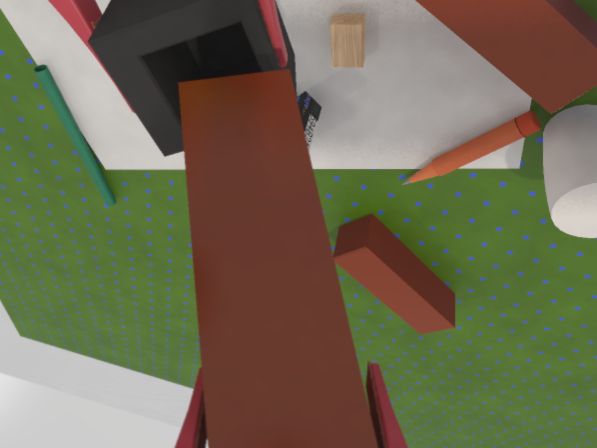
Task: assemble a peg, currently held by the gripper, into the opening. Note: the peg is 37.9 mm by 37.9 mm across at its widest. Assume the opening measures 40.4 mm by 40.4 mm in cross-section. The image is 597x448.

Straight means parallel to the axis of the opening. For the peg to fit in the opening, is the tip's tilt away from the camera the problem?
No
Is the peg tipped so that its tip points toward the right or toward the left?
Its tip points toward the left.
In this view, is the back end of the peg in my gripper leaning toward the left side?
No
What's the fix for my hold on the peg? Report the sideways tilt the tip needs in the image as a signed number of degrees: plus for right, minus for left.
12°
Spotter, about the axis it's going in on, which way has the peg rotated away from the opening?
Clockwise
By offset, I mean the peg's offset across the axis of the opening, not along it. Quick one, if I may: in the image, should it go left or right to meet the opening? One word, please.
left
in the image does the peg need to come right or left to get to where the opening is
left
